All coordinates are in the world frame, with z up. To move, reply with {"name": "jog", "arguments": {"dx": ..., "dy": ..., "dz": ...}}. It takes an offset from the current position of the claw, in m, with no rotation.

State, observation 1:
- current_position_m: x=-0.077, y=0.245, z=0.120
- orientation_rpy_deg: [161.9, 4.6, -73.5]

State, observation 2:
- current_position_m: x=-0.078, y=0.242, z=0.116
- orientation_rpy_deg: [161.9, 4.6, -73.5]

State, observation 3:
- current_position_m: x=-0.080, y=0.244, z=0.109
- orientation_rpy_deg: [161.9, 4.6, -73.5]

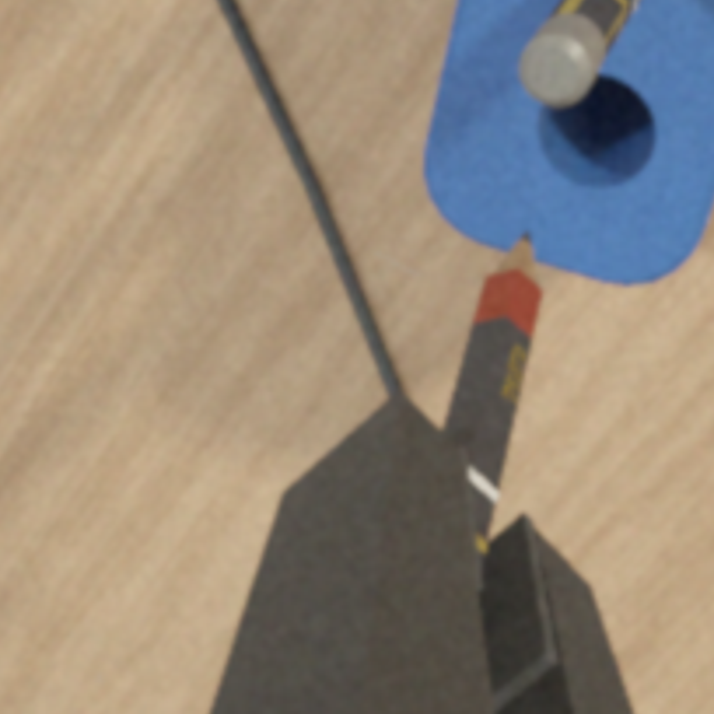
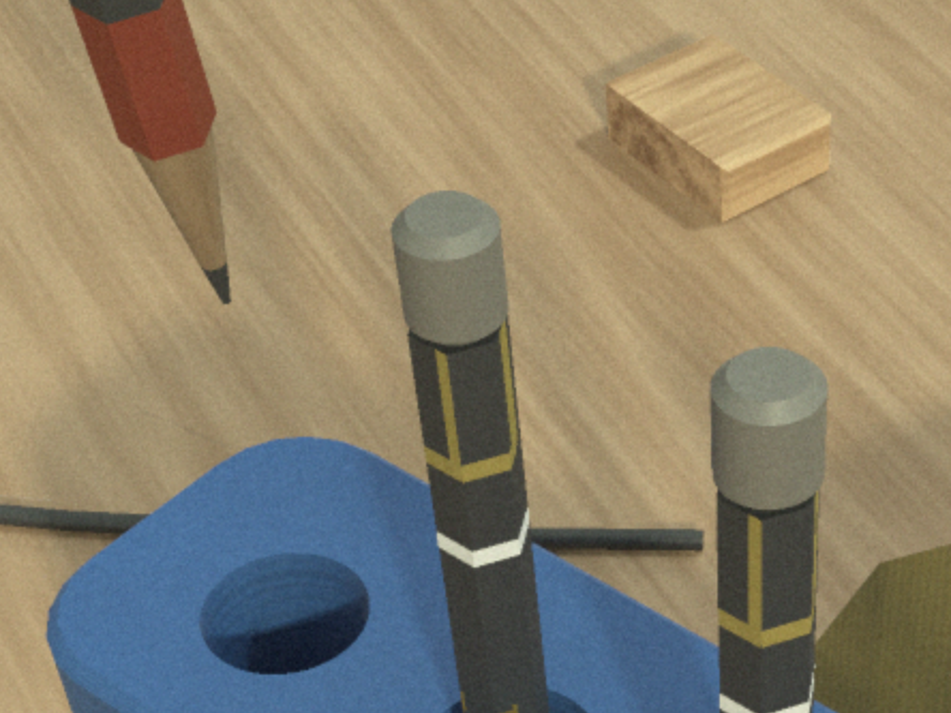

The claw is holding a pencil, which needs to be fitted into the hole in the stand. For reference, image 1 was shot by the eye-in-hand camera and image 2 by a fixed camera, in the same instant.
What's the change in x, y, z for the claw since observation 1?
x=-0.003, y=-0.001, z=-0.011

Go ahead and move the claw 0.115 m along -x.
{"name": "jog", "arguments": {"dx": -0.115, "dy": 0.000, "dz": 0.000}}
